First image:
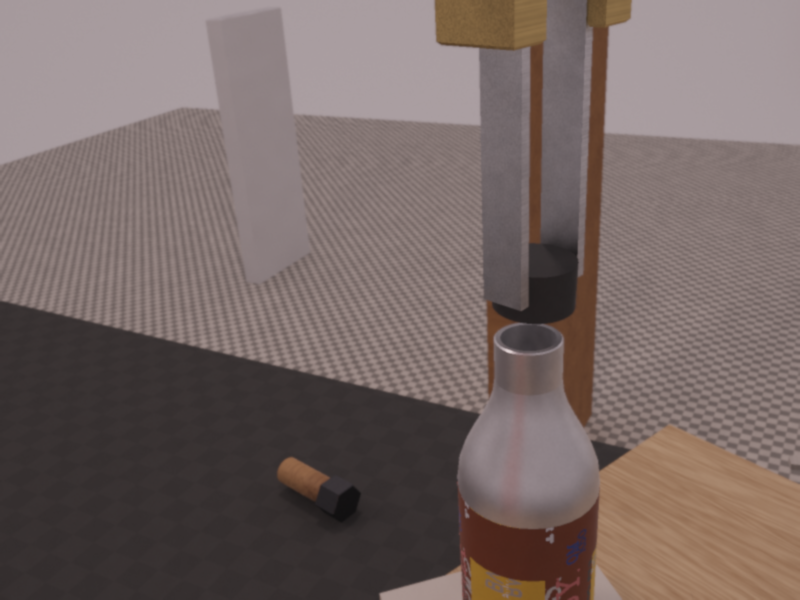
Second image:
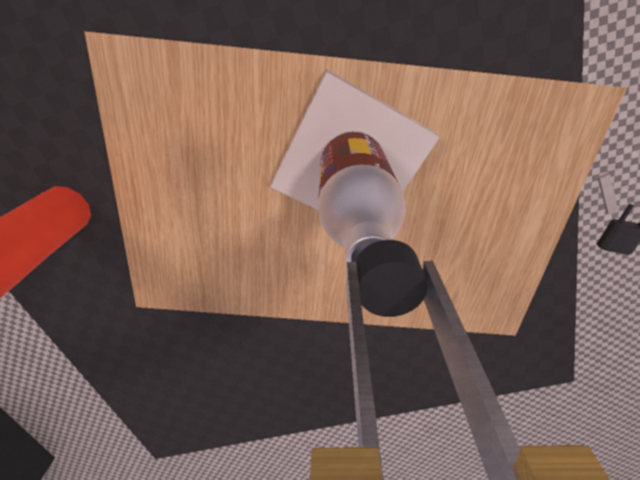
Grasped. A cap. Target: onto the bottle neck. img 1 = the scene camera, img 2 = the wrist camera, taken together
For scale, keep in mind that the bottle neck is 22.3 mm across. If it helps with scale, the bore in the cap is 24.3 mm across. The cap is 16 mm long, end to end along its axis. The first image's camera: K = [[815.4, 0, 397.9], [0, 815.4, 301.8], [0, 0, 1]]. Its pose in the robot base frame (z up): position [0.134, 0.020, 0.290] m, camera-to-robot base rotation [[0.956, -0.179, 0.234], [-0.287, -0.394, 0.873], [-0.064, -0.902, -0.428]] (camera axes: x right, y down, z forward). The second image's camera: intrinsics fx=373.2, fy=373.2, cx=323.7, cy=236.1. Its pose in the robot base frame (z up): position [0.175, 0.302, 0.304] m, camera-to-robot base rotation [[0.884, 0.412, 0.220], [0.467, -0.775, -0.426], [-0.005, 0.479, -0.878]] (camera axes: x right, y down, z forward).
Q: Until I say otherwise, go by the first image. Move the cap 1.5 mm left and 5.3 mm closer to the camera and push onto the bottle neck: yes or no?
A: Yes. It's already straight, so go ahead.
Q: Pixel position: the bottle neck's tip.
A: [528, 337]
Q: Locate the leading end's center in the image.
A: [533, 305]
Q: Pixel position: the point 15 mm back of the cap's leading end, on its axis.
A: [535, 262]
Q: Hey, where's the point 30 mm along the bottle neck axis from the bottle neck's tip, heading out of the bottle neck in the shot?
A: [528, 251]
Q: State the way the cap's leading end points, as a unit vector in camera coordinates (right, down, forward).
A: [0.03, 0.89, 0.45]
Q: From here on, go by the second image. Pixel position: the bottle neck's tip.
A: [371, 259]
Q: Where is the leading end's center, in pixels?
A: [386, 266]
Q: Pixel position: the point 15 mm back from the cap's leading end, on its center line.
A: [391, 289]
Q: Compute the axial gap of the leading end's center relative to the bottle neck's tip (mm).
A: 9.0 mm
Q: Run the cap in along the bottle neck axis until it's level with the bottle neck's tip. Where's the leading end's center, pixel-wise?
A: [383, 255]
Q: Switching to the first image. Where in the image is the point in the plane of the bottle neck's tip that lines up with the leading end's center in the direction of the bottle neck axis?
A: [533, 329]
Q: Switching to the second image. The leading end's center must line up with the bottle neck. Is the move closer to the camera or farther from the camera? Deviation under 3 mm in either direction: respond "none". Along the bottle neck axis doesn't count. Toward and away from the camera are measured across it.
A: none
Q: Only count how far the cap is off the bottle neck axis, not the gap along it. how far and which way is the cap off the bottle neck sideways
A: 5.5 mm right
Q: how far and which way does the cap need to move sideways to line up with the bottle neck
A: 5.5 mm left
